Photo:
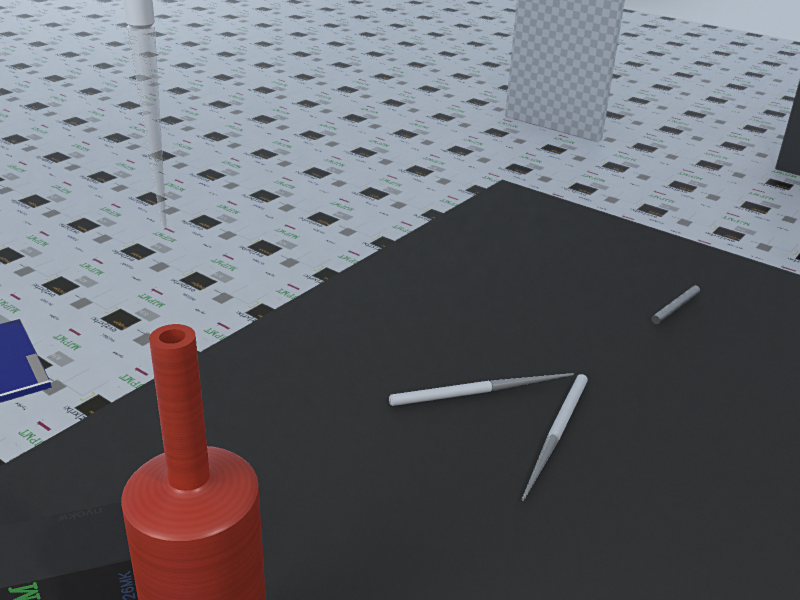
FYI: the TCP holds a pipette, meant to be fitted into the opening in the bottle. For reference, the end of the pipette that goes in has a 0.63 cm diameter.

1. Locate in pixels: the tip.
[164, 226]
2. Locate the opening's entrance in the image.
[172, 336]
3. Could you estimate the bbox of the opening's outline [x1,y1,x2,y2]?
[159, 329, 185, 343]
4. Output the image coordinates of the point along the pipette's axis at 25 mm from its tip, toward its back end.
[153, 136]
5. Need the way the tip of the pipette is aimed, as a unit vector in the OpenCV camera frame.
[-0.04, 0.85, 0.52]
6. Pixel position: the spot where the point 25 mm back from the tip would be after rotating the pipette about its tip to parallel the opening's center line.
[153, 136]
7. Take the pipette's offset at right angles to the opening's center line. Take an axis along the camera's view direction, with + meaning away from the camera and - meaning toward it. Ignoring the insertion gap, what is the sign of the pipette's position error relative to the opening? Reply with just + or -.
+
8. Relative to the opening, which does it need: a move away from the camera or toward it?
toward
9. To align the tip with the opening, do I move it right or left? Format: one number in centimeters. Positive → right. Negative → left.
-0.13
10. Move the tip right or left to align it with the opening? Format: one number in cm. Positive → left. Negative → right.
+0.13
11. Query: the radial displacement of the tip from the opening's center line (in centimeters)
0.16
